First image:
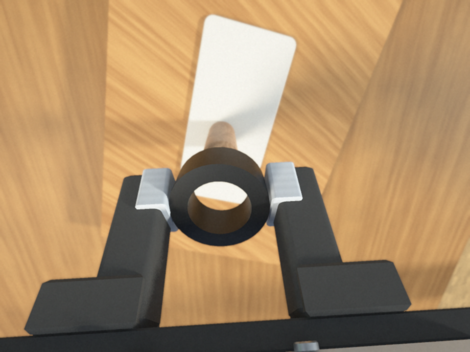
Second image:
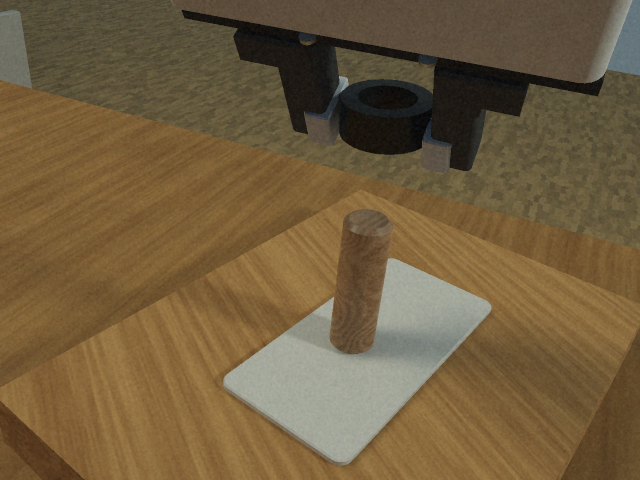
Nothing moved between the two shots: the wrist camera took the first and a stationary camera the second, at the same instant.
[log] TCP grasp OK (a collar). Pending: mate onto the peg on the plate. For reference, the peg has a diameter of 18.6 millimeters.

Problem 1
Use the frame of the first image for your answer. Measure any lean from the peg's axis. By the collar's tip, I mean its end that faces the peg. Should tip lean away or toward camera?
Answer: away
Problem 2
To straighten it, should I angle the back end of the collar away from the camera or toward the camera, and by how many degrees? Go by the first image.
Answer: Toward the camera, 6 degrees
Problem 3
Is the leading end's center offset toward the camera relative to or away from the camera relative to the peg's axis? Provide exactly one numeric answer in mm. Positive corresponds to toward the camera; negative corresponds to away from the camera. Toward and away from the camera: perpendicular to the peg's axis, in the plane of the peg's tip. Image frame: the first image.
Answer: 1.0
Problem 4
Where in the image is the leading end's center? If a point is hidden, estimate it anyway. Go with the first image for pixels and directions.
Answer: (221, 187)
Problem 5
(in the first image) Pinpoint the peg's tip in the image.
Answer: (220, 160)
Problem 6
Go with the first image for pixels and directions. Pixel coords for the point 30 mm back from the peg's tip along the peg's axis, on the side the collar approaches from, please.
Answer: (219, 186)
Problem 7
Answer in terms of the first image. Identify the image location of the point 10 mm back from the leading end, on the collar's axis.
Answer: (220, 203)
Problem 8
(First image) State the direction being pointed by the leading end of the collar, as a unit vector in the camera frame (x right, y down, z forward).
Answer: [-0.01, -0.48, 0.88]
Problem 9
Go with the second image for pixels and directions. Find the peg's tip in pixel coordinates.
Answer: (368, 218)
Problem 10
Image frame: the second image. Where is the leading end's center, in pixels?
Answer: (384, 133)
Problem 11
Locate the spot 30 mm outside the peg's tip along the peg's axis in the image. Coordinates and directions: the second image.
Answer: (380, 142)
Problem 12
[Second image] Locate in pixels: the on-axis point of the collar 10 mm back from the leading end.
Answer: (386, 106)
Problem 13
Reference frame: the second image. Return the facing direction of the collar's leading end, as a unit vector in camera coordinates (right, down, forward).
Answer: [-0.01, 0.81, 0.59]
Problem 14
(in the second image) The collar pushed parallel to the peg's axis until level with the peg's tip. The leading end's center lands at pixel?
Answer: (372, 218)
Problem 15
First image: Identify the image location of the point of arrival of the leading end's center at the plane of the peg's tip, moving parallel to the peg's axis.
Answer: (222, 158)
